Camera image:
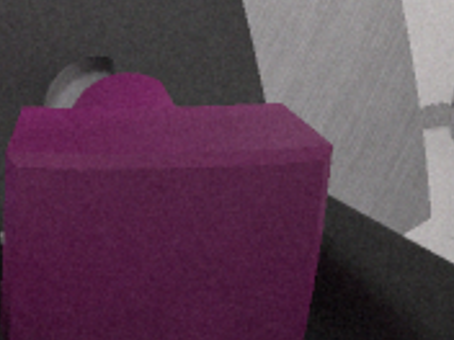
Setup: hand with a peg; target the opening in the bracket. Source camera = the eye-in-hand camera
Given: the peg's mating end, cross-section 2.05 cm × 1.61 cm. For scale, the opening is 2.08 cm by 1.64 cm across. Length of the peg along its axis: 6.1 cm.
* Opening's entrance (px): (95, 107)
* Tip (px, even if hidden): (125, 130)
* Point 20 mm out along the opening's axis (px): (124, 129)
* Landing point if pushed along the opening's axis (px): (95, 107)
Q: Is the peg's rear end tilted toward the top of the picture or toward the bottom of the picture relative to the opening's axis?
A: Down
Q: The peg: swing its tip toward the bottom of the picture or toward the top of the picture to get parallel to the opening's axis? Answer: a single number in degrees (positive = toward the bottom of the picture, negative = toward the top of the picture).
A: 2
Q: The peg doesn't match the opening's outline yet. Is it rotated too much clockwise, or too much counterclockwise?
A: It's rotated too much clockwise.
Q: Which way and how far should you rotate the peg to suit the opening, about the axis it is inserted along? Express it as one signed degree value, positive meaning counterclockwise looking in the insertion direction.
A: +16°
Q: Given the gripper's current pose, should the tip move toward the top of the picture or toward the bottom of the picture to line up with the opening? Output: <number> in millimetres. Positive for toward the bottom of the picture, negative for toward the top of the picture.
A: 0.0
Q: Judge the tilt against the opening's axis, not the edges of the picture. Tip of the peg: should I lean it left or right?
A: Left.
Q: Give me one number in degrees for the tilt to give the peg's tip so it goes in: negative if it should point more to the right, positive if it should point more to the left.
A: +14°
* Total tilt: 14 degrees
